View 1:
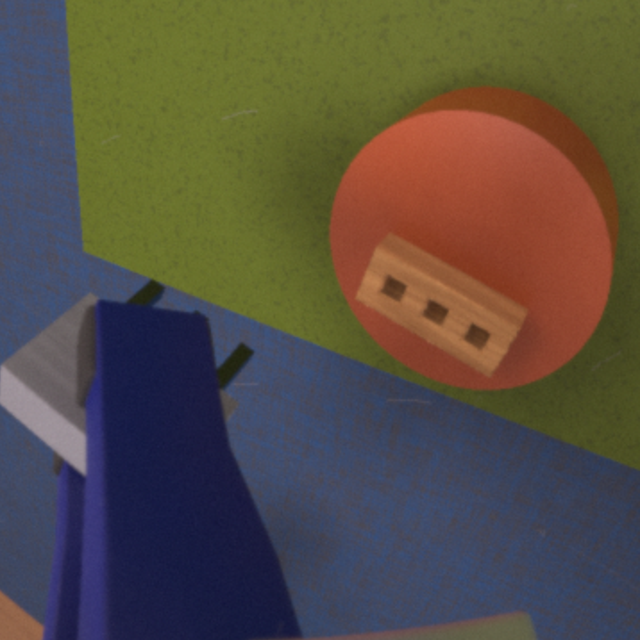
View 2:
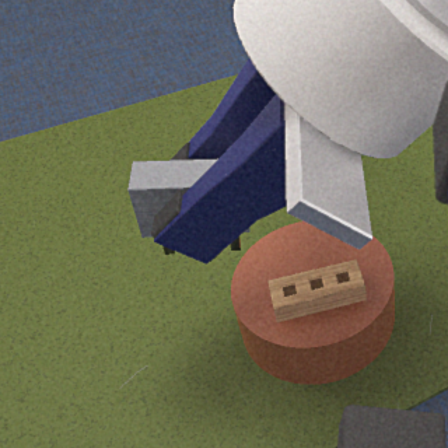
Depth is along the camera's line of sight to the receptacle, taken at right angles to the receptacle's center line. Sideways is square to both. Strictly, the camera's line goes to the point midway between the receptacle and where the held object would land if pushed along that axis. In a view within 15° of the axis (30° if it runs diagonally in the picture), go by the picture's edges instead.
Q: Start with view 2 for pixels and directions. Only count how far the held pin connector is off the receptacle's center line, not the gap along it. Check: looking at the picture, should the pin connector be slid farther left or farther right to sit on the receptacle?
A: Farther right

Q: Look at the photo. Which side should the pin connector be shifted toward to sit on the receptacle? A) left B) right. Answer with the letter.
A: B

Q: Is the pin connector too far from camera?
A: No

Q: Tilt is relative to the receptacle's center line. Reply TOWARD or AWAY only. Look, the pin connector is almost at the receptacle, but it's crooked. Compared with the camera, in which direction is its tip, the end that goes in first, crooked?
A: AWAY

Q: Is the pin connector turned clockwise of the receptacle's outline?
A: Yes.

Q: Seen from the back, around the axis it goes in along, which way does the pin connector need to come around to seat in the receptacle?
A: Counterclockwise

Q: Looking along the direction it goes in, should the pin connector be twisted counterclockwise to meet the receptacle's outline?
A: Yes.

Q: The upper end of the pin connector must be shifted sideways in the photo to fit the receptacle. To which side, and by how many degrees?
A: Left, 4°

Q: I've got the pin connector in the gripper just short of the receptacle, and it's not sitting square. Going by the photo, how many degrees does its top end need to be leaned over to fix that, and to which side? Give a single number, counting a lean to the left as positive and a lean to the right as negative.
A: 4°

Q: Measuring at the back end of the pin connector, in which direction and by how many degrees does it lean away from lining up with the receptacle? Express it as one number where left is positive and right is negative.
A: -4°
